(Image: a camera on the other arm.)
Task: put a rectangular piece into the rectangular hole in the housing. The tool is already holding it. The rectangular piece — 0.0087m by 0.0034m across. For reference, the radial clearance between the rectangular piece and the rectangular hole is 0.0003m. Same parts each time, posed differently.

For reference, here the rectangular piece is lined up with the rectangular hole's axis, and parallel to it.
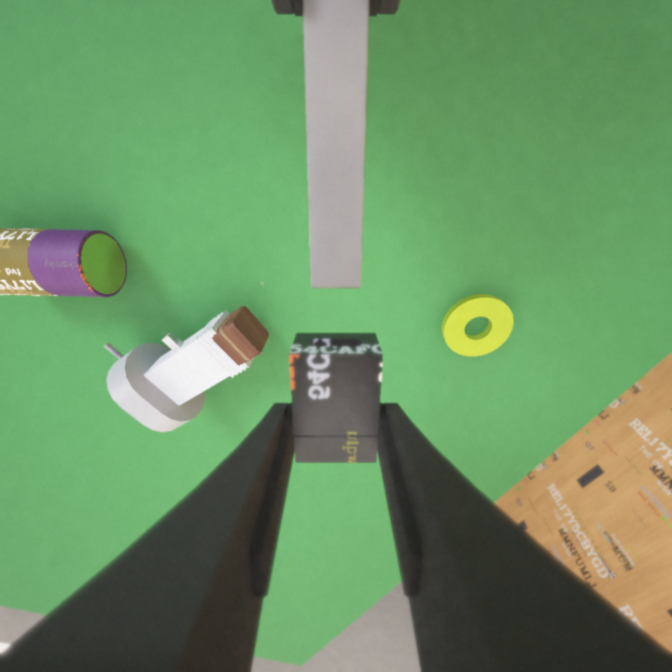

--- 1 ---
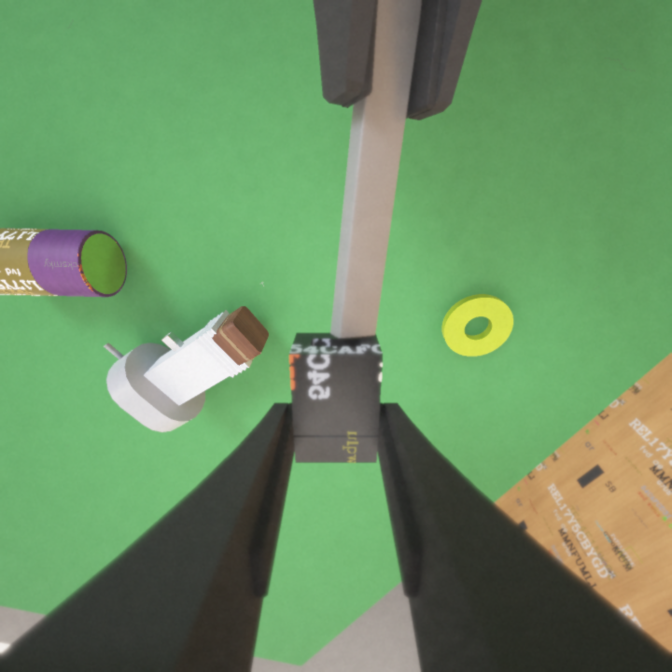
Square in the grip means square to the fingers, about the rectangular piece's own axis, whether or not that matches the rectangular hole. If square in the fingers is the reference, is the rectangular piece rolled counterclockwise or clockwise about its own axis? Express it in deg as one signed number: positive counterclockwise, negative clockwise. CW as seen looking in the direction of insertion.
8

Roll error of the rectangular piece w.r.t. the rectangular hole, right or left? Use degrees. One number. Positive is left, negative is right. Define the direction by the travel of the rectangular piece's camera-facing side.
-33

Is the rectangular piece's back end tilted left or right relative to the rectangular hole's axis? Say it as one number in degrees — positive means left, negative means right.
-6

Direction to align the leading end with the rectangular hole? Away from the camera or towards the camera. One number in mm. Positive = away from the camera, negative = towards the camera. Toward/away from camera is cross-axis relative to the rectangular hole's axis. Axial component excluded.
-2
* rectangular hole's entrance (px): (335, 342)
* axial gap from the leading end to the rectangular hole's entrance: 1 mm

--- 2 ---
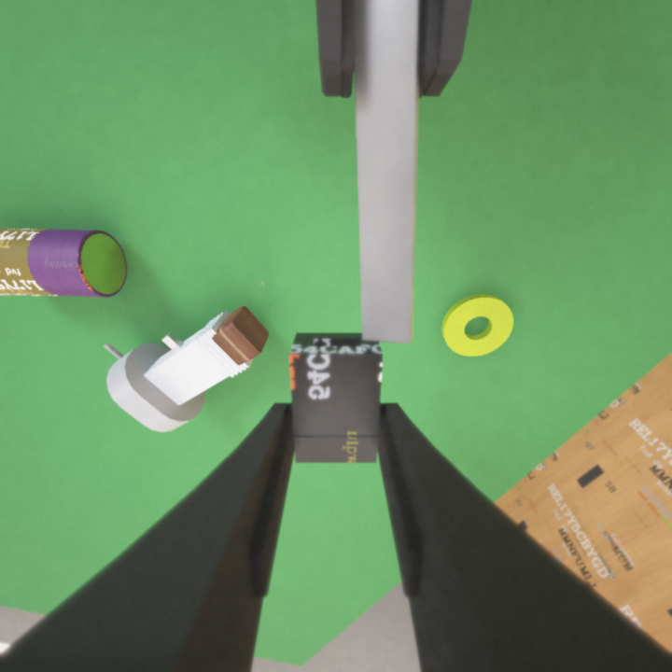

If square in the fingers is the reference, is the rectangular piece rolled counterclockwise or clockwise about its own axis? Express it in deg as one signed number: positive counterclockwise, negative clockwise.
-20

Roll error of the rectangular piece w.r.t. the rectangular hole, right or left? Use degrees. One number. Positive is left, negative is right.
20

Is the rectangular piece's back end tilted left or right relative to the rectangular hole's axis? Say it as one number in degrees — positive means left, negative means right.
3

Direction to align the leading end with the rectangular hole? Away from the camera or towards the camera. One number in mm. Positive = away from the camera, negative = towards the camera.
1
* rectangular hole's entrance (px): (335, 342)
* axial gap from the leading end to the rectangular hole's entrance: 1 mm

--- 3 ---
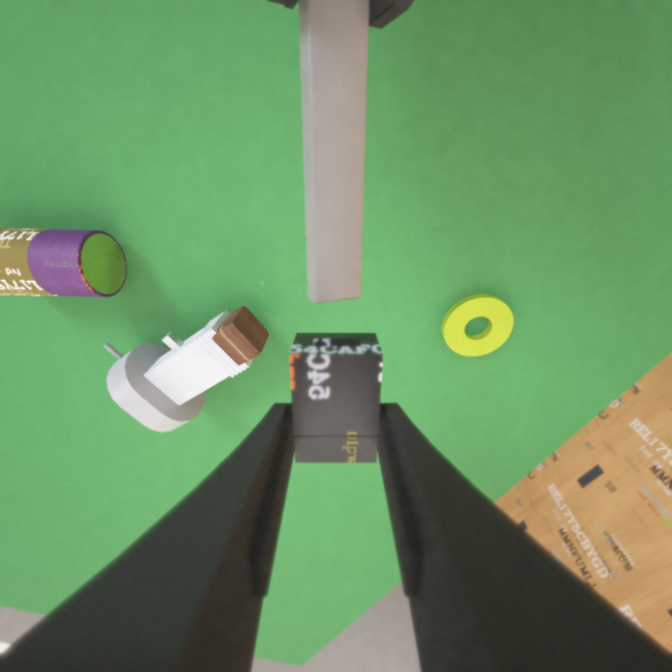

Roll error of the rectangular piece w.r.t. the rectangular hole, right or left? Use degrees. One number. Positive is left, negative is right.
-26

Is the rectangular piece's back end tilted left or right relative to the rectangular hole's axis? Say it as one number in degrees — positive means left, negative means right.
0

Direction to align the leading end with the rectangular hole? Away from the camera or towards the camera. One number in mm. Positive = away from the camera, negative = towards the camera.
3
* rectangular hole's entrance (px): (335, 342)
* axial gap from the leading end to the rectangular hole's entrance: 9 mm

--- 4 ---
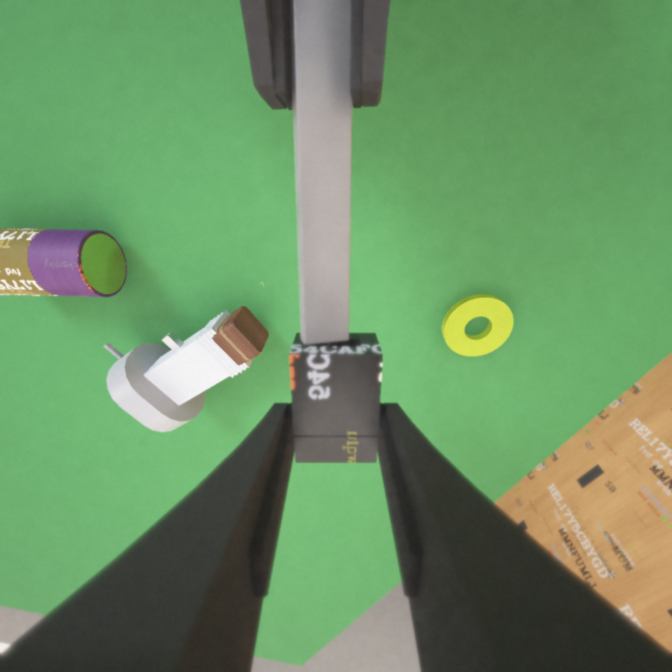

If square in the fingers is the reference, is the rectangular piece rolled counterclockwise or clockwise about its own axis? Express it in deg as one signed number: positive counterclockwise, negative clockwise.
23

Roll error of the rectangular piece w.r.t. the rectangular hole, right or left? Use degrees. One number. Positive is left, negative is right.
-18

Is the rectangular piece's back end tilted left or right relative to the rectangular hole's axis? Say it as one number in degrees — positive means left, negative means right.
0

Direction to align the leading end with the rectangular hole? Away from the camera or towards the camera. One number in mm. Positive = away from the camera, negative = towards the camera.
0
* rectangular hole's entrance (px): (335, 342)
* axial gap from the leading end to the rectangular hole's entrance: 0 mm
